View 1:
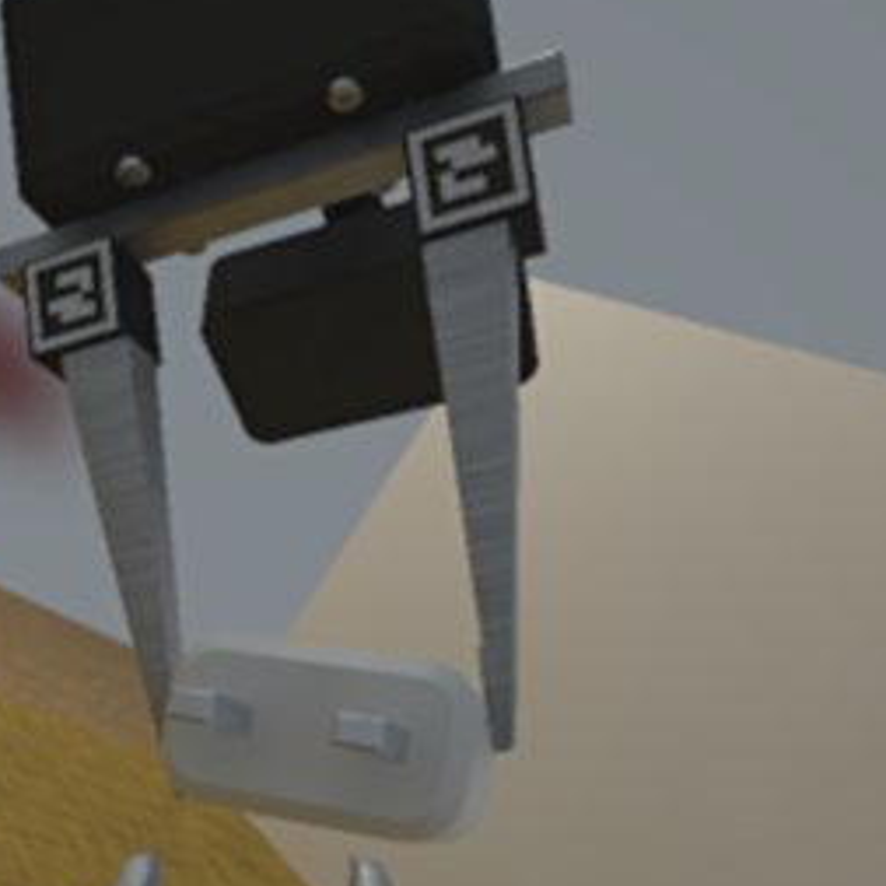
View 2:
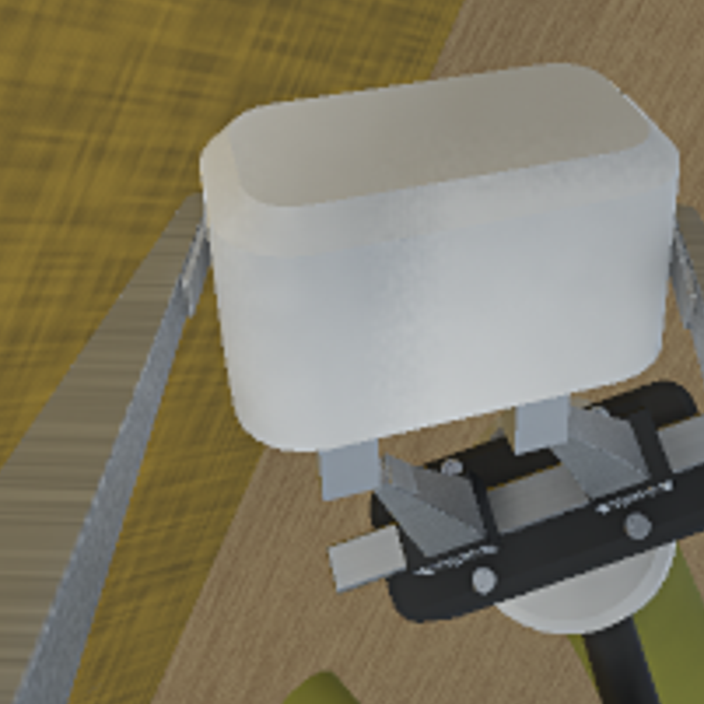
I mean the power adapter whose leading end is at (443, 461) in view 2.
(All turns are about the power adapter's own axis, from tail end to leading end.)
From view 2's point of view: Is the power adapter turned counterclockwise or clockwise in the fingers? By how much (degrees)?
18 deg counterclockwise

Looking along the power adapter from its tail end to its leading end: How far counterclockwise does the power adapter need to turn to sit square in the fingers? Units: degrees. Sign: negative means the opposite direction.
-18
